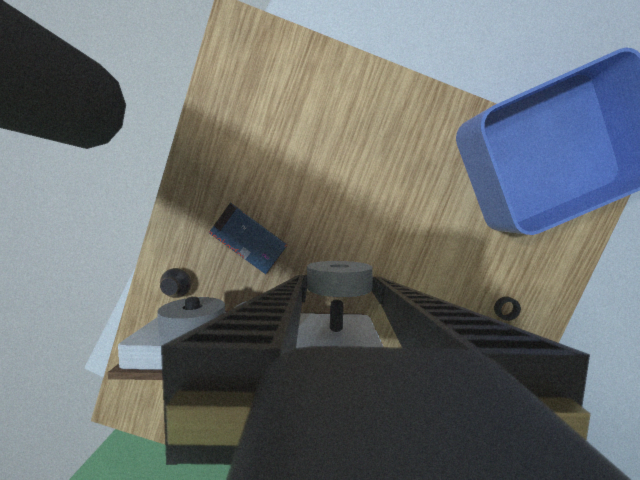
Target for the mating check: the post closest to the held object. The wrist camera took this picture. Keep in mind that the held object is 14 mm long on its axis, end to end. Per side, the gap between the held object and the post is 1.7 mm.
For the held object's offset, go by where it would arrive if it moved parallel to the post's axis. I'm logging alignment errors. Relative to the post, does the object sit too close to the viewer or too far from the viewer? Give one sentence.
It sits too close to the viewer.
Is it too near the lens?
Yes
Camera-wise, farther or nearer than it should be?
Nearer
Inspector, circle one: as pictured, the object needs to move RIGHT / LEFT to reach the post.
Left
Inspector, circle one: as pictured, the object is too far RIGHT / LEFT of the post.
Right
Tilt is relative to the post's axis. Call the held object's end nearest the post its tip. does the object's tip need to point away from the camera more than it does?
yes
